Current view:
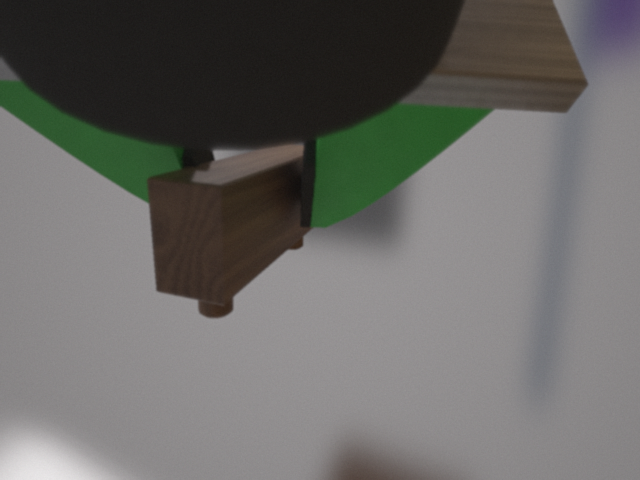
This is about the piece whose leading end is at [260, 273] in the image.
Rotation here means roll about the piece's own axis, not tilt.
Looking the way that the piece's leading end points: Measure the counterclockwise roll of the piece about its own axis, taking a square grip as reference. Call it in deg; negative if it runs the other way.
-20
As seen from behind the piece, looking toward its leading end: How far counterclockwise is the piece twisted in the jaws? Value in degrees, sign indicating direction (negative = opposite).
-20
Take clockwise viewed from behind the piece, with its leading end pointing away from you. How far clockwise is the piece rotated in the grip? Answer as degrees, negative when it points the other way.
+20
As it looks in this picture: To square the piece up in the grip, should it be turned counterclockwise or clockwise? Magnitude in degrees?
counterclockwise, 20°
